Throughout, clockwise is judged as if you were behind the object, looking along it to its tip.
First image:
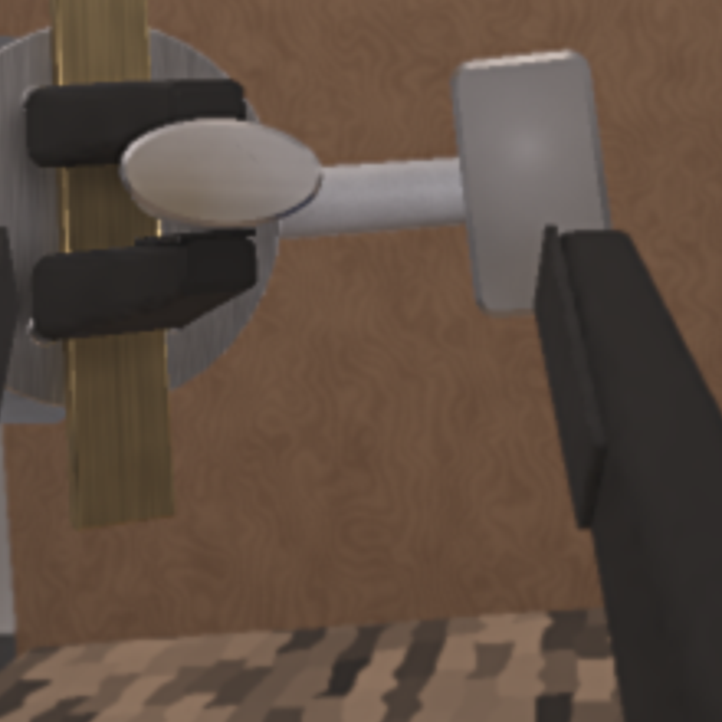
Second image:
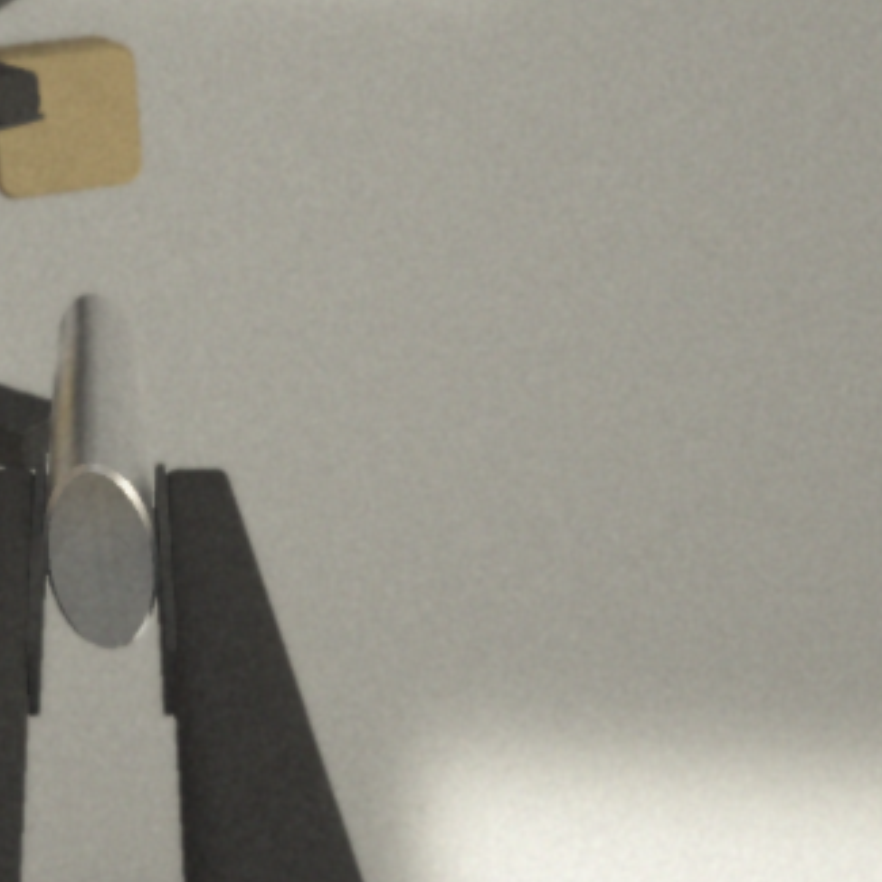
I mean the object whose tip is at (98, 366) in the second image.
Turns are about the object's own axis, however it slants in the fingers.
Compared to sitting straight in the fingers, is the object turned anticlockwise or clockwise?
Anticlockwise
